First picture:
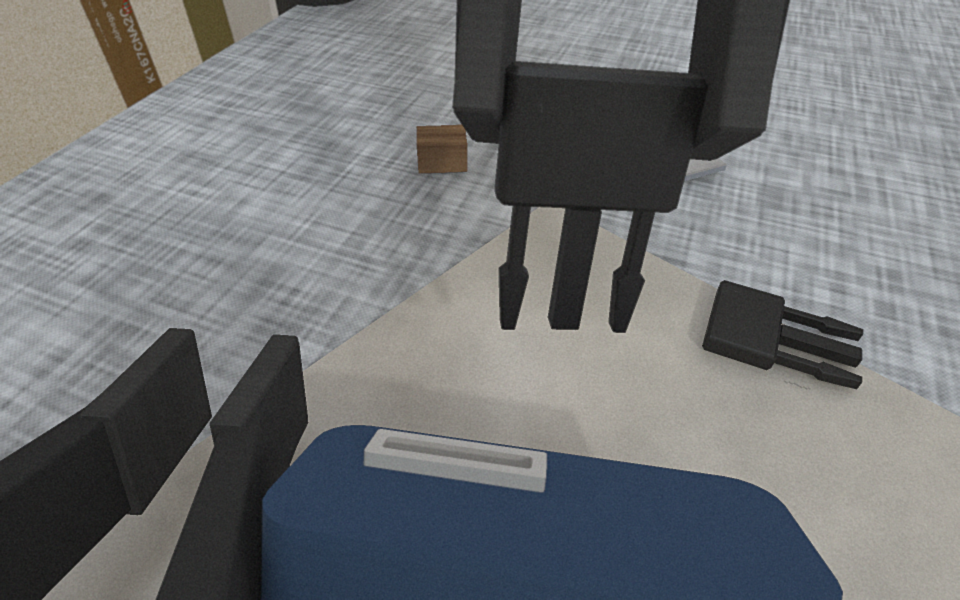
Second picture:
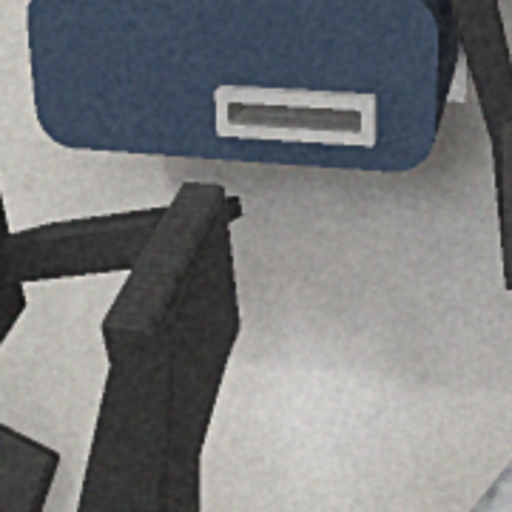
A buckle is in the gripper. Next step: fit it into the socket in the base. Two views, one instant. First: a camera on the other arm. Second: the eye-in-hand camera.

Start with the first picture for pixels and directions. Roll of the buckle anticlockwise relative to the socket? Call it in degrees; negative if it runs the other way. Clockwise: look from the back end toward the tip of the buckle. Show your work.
Across its tip, its midline runs from (500, 323) to (623, 327)
Matched to the socket, that would run from (500, 316) to (626, 334)
So it's rolled about 13° anticlockwise
=> 13

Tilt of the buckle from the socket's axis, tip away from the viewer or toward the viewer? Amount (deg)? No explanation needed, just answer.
18 degrees away

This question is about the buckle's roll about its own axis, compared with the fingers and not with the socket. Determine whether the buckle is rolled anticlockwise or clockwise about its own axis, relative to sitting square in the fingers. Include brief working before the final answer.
Across its tip, its midline runs from (500, 323) to (623, 327)
Square in the fingers, that would run from (500, 316) to (626, 334)
So it's rolled about 12° anticlockwise
=> Anticlockwise

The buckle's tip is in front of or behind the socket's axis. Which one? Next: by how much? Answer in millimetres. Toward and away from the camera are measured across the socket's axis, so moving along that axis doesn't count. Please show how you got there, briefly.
The first picture: tip at (562, 325), socket at (457, 452)
The second picture: tip at (181, 214), socket at (293, 117)
Let g be the gap along the axis, d the offset away from the first picture's camera, and s the offset to the right in the first picture
s ≈ 16.7 mm
In the first picture it looks 25.0 mm out along the axis: 0.89 g + 0.45 d - 0.04 s = 25.0
In the second picture it looks -7.3 mm across the axis (right is positive): 0.57 d - 0.82 s = -7.3
Solving: g = 23.2 mm, d = 11.2 mm
=> 11.2 mm behind
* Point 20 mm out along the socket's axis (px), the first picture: (467, 347)
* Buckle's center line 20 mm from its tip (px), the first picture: (580, 228)
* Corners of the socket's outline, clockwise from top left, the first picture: (388, 436), (532, 456), (531, 469), (381, 447)
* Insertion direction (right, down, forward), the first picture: [-0.09, 0.97, 0.22]
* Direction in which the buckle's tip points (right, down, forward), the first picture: [-0.07, 0.85, 0.51]
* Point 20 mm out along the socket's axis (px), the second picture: (268, 155)
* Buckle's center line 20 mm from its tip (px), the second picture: (139, 229)
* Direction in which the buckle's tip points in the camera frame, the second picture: [0.07, -0.04, 1.00]
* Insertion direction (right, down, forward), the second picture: [0.07, -0.35, 0.93]
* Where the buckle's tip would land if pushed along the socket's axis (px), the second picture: (217, 166)
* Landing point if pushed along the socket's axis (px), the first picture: (548, 437)
